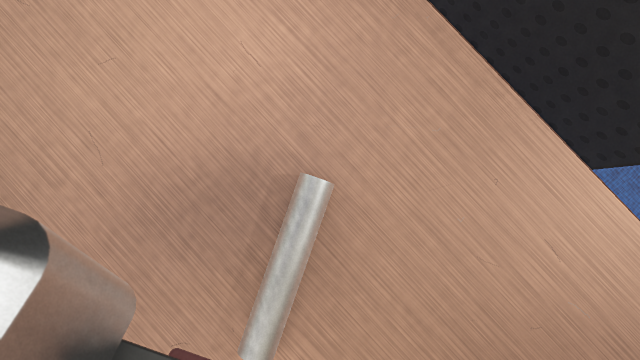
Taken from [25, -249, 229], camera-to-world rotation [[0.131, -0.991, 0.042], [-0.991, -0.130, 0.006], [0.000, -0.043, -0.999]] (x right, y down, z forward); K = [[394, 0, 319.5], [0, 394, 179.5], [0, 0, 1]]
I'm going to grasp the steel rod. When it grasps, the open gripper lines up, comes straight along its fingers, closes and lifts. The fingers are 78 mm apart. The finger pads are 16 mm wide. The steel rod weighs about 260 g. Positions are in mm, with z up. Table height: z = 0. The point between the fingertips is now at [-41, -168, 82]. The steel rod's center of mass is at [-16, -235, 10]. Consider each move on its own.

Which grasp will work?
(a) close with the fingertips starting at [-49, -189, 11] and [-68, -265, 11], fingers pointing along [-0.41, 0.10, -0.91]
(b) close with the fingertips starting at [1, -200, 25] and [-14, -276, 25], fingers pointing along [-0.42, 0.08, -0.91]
(a)

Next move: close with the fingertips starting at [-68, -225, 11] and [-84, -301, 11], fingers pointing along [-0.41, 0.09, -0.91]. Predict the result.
A finger hits the steel rod on the way in.
